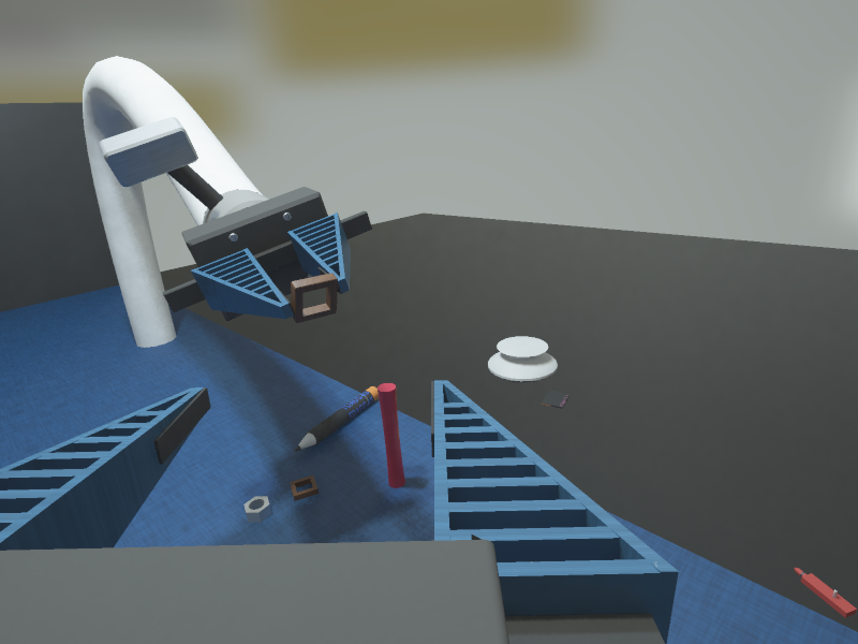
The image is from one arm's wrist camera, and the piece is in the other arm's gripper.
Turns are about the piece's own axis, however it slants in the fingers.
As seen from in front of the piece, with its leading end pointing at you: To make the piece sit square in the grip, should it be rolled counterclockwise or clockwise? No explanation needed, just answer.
counterclockwise
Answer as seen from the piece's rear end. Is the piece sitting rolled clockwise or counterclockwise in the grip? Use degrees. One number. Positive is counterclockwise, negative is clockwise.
14
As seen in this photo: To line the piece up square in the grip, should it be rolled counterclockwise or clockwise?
counterclockwise
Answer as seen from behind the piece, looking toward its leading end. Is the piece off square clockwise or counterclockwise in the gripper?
counterclockwise
